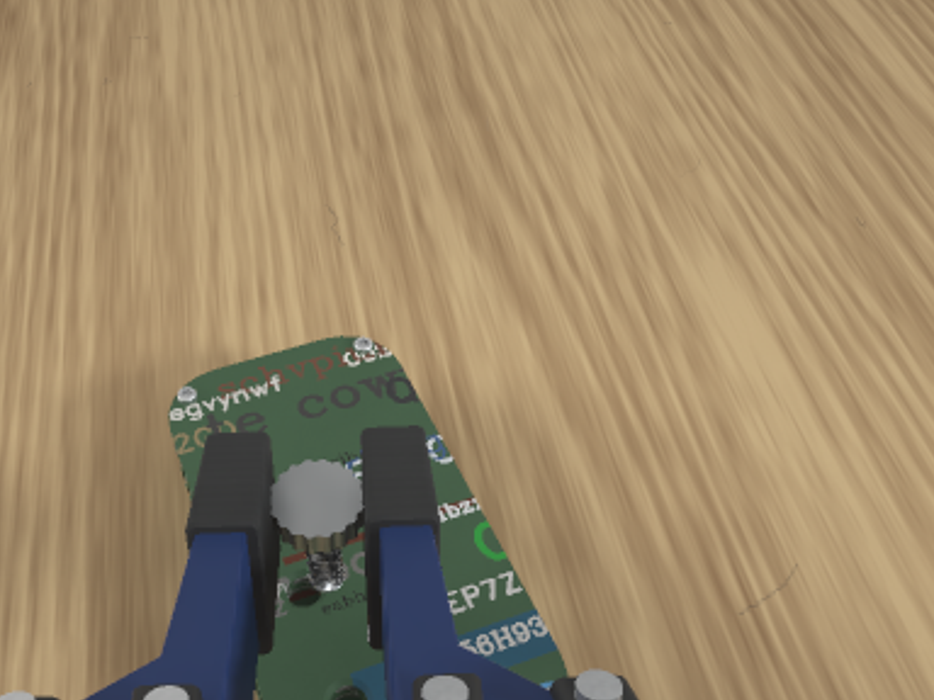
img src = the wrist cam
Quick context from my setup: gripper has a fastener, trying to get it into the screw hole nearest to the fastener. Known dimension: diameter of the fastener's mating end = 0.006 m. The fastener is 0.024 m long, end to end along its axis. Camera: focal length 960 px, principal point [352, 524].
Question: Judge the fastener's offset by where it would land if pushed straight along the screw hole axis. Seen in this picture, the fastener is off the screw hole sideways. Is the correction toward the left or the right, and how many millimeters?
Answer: Toward the left, 4.2 mm

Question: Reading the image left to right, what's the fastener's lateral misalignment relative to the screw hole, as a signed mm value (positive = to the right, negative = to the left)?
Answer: +4.2 mm

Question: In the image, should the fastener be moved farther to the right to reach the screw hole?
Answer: No

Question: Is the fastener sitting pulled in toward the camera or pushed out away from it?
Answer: Pulled in toward the camera, 3.6 mm.
